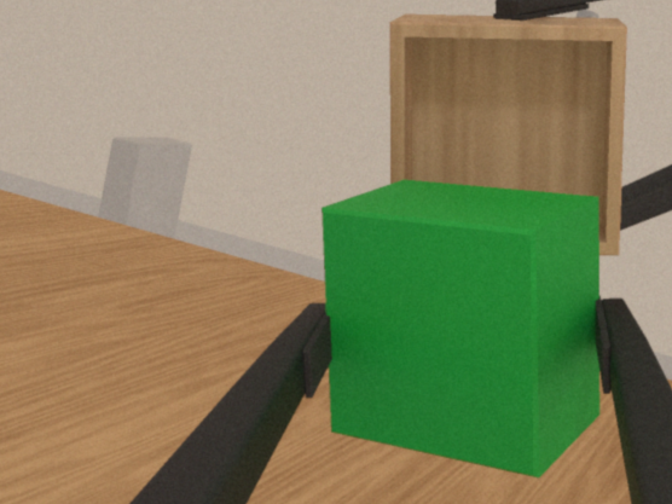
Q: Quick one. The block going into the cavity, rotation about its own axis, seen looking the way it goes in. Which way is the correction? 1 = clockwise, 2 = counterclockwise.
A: 1

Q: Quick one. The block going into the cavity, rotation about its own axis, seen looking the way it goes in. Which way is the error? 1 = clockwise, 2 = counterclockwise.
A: 2

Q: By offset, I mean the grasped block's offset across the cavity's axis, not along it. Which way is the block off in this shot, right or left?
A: It's off to the left.

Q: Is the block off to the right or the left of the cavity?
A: It's off to the left.

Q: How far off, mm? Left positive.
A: 0.6 mm

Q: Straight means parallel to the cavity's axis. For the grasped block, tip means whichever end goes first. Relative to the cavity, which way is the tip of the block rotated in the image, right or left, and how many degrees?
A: Right, 25 degrees

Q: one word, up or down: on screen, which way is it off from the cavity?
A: down

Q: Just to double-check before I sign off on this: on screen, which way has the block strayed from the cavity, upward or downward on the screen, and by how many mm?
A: Downward, 23.4 mm
